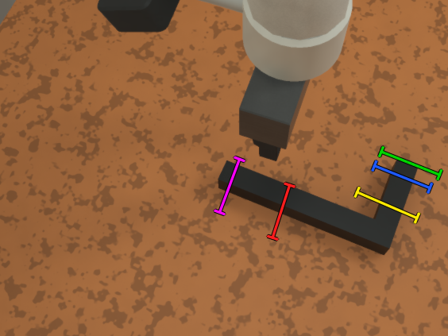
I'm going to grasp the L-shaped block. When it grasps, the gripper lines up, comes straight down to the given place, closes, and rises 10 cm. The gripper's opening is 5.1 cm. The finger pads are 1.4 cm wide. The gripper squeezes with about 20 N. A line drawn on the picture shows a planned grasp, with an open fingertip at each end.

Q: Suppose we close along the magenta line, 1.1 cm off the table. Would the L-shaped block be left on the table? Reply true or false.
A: false
